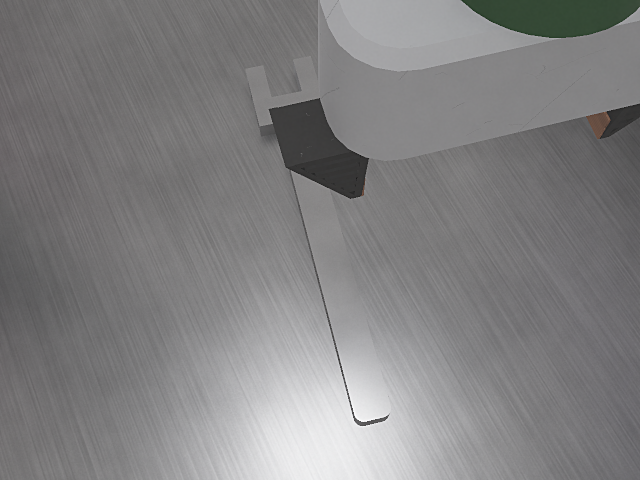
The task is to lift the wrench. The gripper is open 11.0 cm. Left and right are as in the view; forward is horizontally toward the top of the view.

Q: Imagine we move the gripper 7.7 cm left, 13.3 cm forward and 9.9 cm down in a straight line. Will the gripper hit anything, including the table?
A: No
